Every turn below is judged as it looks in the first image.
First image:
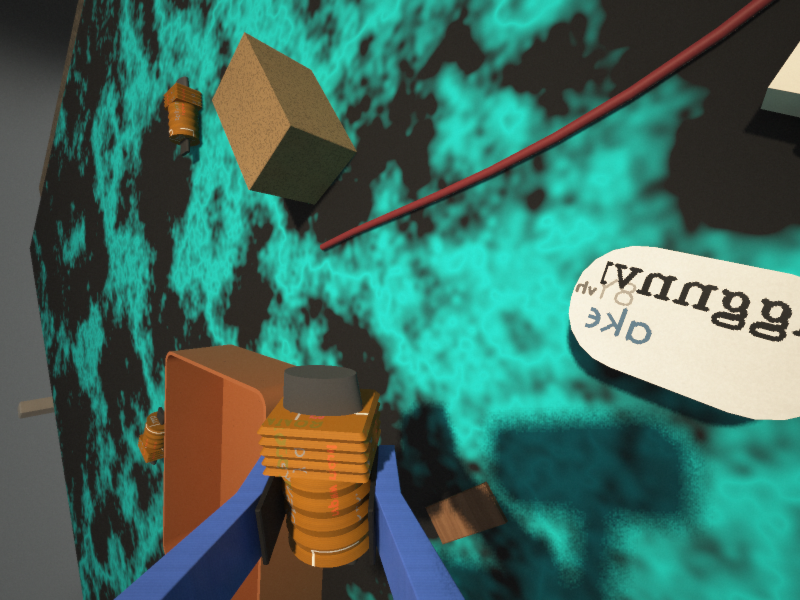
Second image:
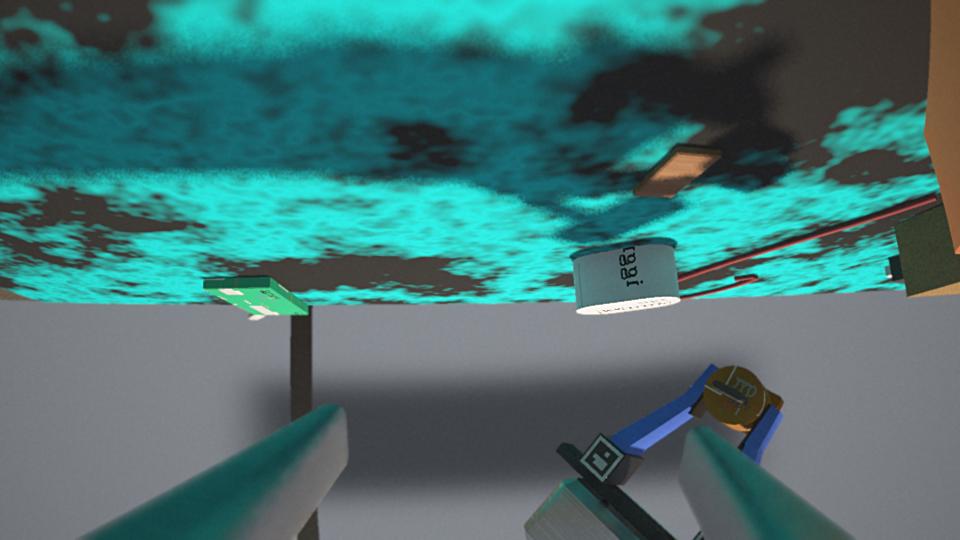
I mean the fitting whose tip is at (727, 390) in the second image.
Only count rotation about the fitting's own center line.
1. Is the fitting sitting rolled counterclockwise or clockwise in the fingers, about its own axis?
clockwise
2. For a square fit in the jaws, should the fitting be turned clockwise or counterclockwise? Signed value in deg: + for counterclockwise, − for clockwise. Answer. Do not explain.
7
